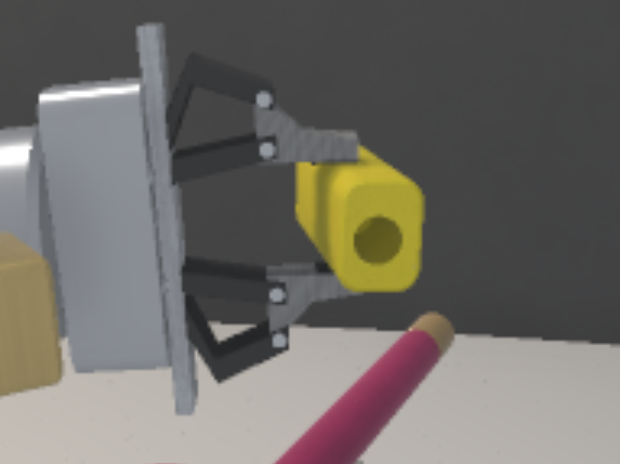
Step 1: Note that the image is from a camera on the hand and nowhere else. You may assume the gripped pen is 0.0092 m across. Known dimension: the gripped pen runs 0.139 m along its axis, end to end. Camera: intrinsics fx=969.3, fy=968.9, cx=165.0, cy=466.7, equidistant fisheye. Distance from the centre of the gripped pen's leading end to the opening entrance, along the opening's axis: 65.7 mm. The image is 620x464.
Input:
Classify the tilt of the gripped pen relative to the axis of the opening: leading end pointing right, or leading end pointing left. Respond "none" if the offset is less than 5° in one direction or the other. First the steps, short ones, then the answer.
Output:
Leading end at (435, 332)
50 mm back along its center line: (361, 414)
If it were straight, that would be at (515, 430)
The difference has a component of 142.5 px left
At about 5.47 px/mm, that's 142.5 / 5.47 = 26.1 mm
Its rear end leans asin(26.1 / 50) = 31° that way, so its leading end points right
So: Right
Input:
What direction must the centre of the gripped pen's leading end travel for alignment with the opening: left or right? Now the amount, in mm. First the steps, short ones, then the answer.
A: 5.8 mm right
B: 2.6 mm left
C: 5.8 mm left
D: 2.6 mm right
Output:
Leading end at (435, 332), opening at (378, 240)
Gap along the axis ≈ 65.7 mm
Pushed straight in, it lands at (368, 253)
Its miss has a component of 9.1 px left
Scale that way ≈ 3.46 px/mm
Offset = 9.1 / 3.46 = 2.6 mm
So: D
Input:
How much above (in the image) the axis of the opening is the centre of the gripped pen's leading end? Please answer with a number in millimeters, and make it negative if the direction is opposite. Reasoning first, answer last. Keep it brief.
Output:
Leading end at (435, 332), opening at (378, 240)
Gap along the axis ≈ 65.7 mm
Pushed straight in, it lands at (368, 253)
Its miss has a component of 13.1 px down in the image
Scale that way ≈ 3.45 px/mm
Offset = 13.1 / 3.45 = 3.8 mm
So: -3.8
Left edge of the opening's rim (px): (353, 240)
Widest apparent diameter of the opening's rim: 50 px
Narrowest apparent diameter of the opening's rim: 47 px
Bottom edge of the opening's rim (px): (376, 264)
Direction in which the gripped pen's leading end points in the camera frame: [0.49, -0.40, 0.77]
